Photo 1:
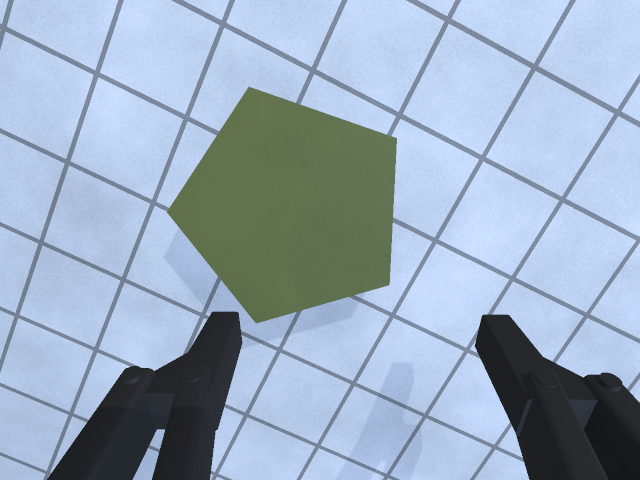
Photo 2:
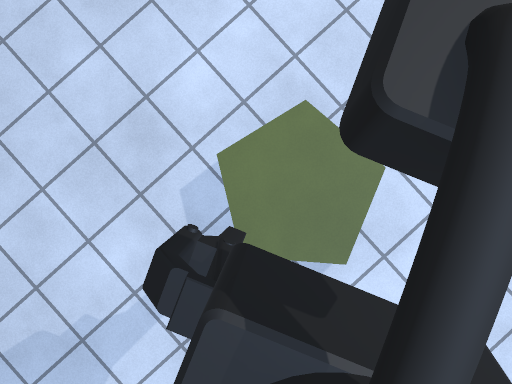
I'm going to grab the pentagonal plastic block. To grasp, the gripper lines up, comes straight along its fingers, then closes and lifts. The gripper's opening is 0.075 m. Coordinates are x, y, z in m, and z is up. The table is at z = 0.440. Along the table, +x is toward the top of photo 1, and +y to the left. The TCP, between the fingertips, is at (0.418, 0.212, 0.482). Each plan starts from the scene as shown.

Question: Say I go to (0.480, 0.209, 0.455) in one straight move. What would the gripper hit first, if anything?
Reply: The pentagonal plastic block

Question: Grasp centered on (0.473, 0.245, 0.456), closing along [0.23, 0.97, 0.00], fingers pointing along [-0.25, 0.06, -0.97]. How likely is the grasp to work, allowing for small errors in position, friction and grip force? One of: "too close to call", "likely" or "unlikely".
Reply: unlikely

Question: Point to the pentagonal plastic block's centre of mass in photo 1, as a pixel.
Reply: (294, 208)

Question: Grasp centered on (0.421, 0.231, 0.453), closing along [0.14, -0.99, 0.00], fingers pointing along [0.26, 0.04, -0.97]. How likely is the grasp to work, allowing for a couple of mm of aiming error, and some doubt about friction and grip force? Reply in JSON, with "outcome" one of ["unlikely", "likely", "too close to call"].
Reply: {"outcome": "likely"}

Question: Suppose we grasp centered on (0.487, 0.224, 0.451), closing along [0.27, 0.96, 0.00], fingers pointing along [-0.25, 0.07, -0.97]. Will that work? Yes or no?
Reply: Yes

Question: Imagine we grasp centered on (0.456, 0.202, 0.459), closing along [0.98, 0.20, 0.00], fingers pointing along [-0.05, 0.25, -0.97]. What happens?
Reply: It's held firmly, and lifts cleanly.
